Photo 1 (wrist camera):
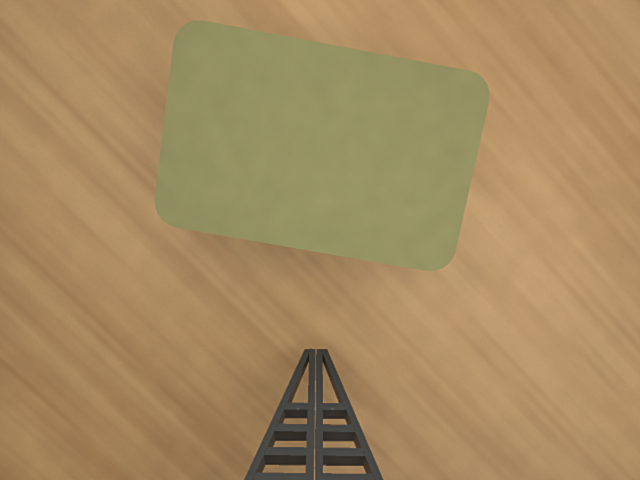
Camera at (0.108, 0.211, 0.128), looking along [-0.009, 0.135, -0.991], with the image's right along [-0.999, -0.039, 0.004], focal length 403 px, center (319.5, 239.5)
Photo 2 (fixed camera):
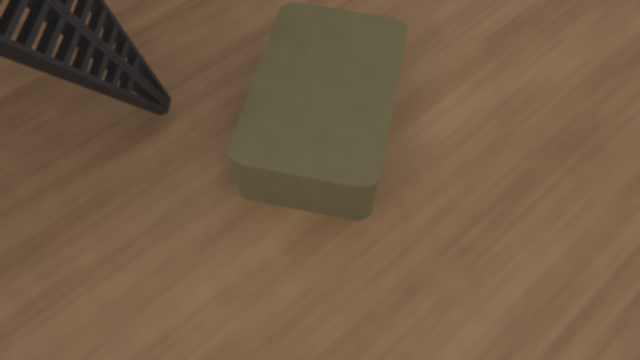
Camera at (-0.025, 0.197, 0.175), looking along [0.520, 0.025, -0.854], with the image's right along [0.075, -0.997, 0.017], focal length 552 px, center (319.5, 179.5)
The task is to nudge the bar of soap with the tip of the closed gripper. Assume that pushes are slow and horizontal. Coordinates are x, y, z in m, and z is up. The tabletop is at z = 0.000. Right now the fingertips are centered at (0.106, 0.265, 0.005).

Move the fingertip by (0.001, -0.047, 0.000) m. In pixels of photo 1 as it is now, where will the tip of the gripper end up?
(318, 204)

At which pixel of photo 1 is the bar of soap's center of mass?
(319, 154)

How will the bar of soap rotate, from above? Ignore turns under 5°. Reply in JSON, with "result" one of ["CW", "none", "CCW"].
{"result": "none"}

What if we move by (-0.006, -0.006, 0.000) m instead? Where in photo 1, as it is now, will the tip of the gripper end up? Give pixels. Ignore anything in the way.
(335, 335)
